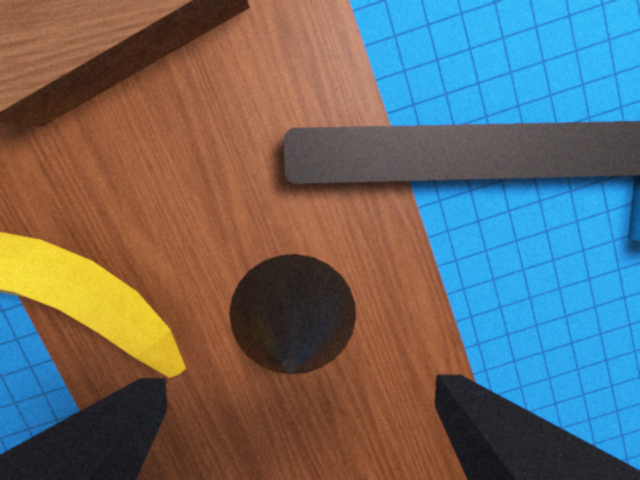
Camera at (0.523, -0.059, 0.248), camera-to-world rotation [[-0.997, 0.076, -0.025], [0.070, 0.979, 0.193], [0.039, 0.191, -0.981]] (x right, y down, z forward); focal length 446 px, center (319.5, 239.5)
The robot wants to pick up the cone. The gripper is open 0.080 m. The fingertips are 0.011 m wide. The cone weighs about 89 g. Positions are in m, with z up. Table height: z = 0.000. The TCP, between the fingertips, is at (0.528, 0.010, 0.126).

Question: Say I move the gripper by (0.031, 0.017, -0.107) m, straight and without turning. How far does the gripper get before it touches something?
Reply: About 0.100 m
